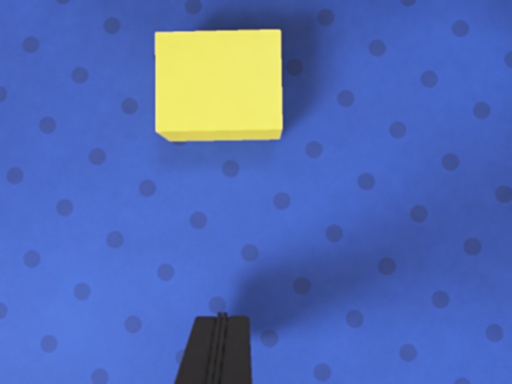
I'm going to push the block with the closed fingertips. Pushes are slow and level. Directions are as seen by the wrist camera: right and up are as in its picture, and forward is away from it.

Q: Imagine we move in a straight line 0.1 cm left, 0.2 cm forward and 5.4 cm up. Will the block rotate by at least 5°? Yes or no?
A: No
